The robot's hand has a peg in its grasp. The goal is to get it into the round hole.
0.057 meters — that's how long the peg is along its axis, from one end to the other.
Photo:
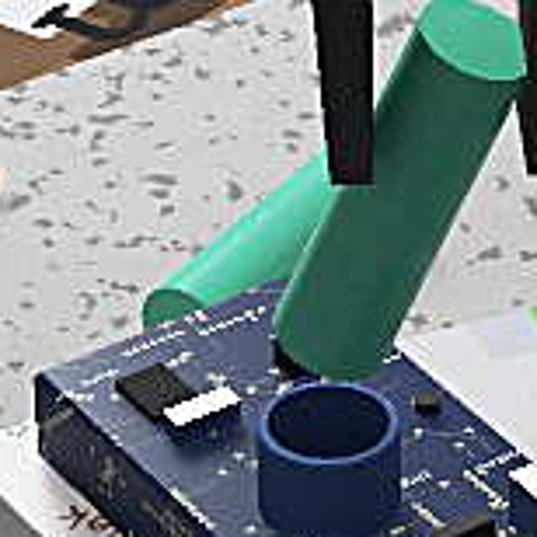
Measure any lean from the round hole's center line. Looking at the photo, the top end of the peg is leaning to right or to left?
right
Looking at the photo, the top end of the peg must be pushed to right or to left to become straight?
left
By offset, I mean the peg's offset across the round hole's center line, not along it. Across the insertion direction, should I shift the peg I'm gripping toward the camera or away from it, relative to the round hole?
I should shift it toward the camera.
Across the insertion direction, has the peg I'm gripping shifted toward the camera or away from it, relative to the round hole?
It has shifted away from the camera.
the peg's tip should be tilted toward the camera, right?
yes
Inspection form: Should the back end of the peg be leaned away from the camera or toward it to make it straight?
The back end should be leaned 5° away from the camera.
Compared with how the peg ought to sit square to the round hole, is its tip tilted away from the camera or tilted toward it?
Away from the camera
